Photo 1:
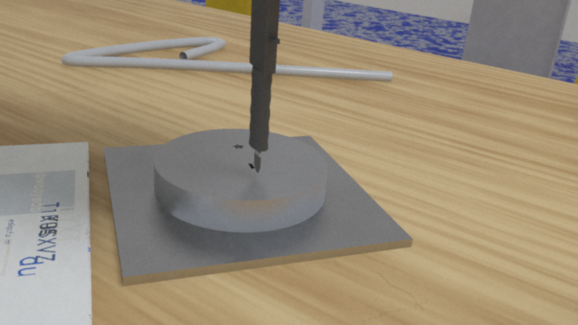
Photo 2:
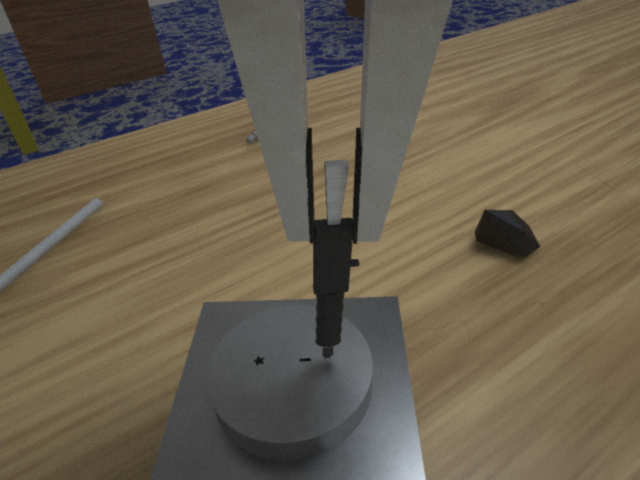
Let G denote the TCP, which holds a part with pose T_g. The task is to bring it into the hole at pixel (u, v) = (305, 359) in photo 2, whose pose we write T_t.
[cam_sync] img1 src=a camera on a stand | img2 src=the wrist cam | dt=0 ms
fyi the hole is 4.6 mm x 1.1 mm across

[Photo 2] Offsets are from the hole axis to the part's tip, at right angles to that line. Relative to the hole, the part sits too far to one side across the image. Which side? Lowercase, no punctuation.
right
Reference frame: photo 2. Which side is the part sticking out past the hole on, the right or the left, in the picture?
right
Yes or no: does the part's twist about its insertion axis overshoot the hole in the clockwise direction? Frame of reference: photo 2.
No
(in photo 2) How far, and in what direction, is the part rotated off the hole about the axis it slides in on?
9 degrees counterclockwise
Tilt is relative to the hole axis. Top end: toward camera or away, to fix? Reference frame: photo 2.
away
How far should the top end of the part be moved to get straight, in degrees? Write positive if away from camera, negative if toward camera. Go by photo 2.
+3°
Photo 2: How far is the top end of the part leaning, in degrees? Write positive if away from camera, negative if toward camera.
-3°
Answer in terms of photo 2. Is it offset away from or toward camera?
Toward
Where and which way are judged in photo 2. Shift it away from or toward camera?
Away
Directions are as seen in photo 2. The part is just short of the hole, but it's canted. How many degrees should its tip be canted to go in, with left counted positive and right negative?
-4°
